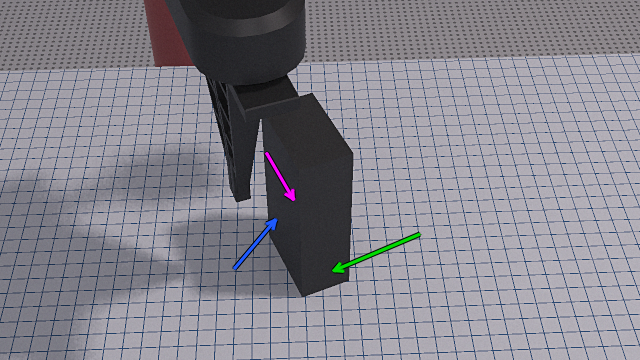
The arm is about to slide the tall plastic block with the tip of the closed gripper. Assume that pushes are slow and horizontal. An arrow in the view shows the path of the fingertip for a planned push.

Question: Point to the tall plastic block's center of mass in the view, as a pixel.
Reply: [307, 198]
